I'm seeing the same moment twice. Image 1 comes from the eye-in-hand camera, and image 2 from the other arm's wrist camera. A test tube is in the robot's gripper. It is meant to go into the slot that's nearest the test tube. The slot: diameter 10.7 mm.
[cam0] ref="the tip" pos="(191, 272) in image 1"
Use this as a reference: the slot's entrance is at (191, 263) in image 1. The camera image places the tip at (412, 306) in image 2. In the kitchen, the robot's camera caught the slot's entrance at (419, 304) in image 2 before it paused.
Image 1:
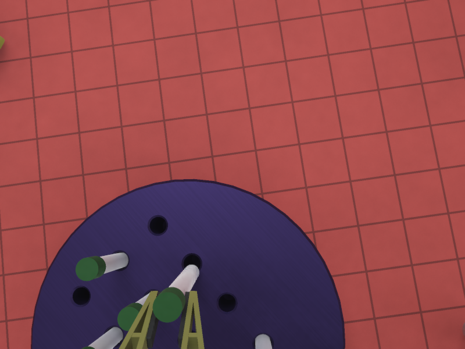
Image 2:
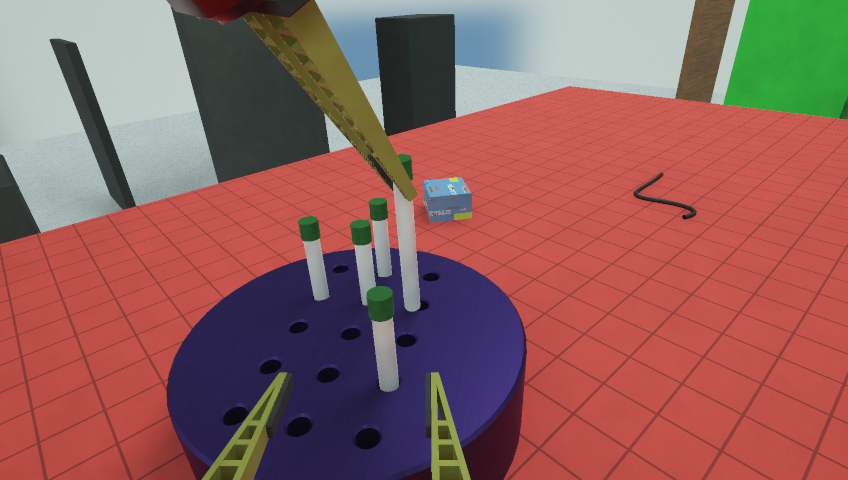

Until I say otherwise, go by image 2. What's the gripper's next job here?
Swing the test tube's rear end 3° away from the viewer, pivoting on its tip. Shift the test tube 4 mm to the right and 3 mm away from the viewer. Then guide it straight in.
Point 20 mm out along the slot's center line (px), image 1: (187, 266)
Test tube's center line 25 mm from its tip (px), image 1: (187, 278)
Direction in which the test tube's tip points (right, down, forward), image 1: [0.00, 0.09, 1.00]
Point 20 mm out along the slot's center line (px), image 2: (418, 276)
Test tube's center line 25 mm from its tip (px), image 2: (409, 272)
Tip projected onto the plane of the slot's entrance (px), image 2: (412, 307)
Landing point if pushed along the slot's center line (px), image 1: (191, 272)
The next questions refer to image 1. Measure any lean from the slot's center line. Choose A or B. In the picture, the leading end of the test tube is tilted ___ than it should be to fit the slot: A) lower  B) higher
B
